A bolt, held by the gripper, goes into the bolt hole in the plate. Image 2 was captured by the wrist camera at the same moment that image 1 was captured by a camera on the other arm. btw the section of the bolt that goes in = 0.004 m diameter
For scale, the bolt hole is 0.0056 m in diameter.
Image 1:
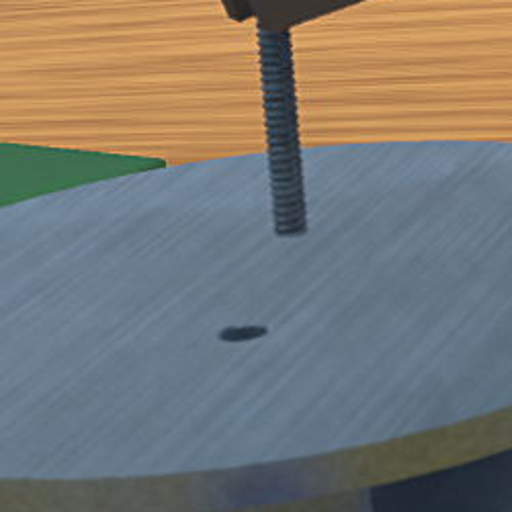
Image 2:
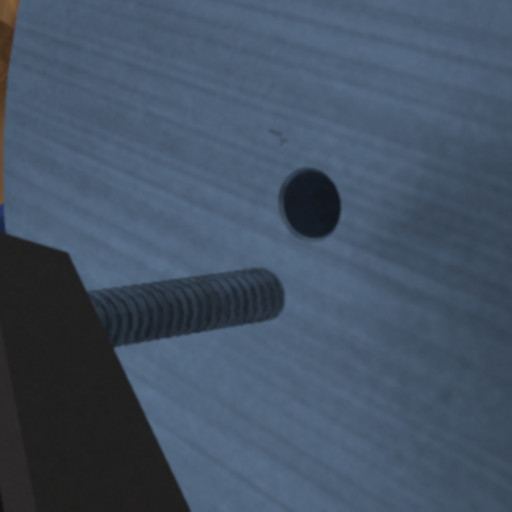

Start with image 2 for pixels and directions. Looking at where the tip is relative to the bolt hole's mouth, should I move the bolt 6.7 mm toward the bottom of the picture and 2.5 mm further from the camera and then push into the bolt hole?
No. That move goes the wrong way. Tilt the bolt's tail end 3° toward the top of the picture, pivoting on its tip. Shift the bolt 6.7 mm toward the top of the picture and 2.5 mm further from the camera. Then slide it straight in.
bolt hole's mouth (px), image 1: (243, 332)
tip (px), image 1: (291, 233)
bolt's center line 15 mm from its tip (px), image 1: (279, 102)
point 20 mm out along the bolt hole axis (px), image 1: (218, 161)
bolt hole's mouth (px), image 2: (308, 204)
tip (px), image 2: (265, 293)
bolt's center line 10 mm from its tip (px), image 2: (174, 307)
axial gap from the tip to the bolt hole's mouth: 10.0 mm
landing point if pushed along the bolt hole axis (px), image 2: (344, 286)
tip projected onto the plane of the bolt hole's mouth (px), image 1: (302, 317)
